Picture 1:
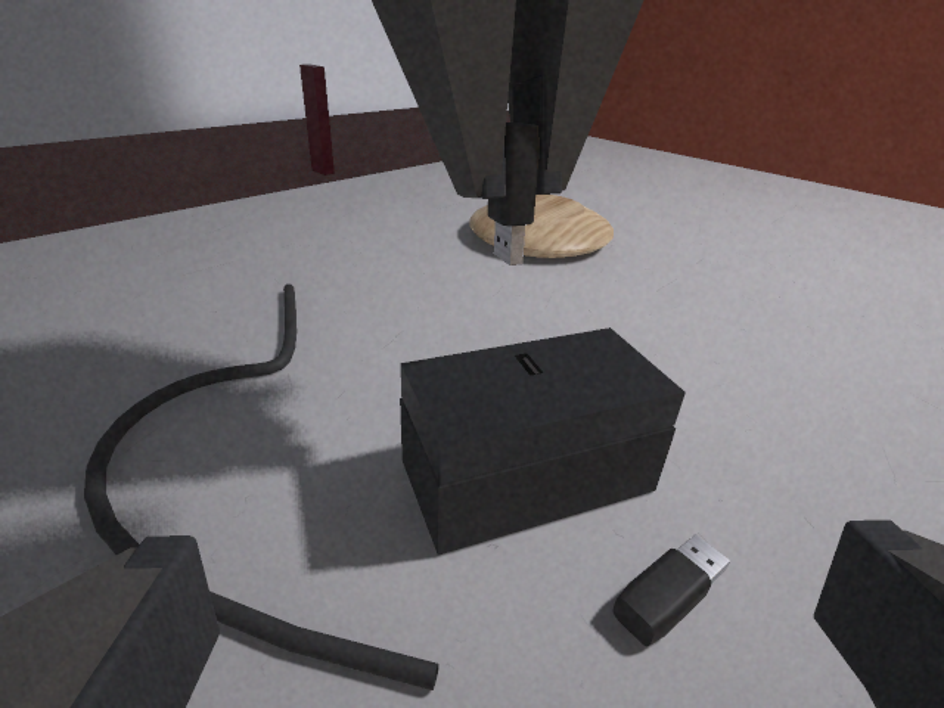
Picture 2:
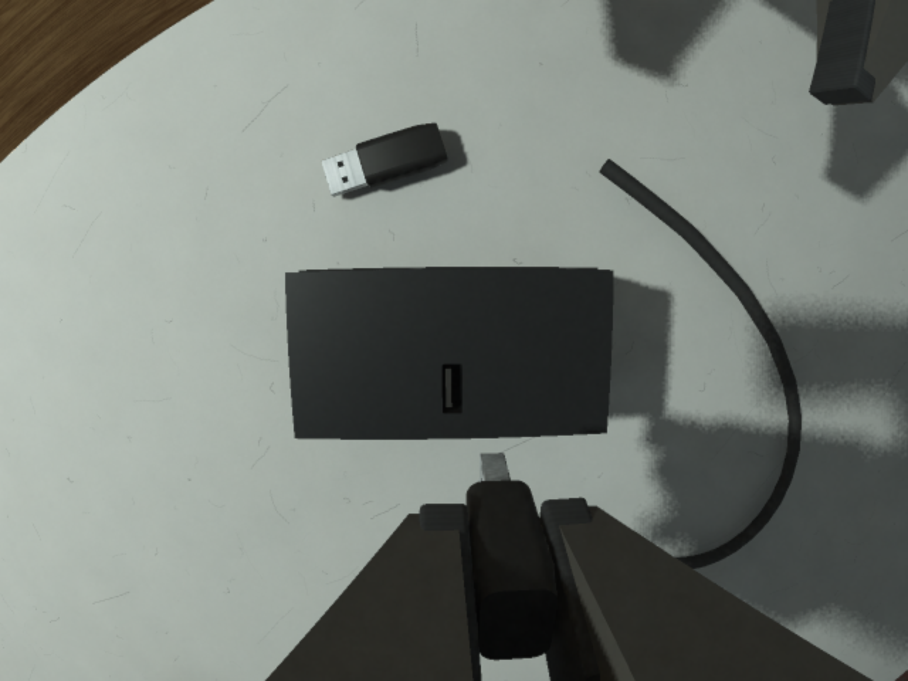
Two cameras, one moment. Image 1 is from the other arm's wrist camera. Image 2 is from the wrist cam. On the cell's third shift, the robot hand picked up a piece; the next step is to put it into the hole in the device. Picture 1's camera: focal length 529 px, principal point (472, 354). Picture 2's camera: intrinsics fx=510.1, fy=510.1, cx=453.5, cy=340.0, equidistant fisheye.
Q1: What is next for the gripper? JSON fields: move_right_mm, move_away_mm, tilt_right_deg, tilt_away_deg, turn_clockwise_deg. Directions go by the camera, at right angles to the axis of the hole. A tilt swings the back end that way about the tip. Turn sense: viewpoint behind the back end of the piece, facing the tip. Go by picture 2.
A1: {"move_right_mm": -4.2, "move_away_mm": -10.6, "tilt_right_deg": 2, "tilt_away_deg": -5, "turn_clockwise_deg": 0}

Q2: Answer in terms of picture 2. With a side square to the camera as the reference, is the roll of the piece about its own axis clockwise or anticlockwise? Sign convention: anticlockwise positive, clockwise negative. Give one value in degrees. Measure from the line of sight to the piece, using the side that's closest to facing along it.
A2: -10
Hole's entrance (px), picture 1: (528, 364)
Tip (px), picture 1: (507, 259)
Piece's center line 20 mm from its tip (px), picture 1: (511, 192)
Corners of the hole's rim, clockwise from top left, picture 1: (513, 355), (527, 353), (543, 373), (530, 375)
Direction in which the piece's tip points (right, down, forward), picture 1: [-0.02, 0.88, 0.47]
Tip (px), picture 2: (491, 481)
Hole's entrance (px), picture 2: (452, 389)
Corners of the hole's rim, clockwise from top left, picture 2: (441, 364), (462, 363), (462, 413), (442, 413)
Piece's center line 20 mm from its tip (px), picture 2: (502, 544)
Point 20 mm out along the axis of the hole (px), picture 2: (455, 412)
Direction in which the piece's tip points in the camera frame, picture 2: [-0.02, -0.23, 0.97]
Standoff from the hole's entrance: 33.6 mm
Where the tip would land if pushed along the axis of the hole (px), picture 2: (477, 426)
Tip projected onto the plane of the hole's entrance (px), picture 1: (499, 351)

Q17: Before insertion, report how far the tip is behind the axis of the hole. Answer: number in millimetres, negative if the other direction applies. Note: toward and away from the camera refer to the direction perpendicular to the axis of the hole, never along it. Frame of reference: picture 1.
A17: 5.7

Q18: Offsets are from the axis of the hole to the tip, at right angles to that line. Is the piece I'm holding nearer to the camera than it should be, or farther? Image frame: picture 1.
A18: It's farther than it should be.
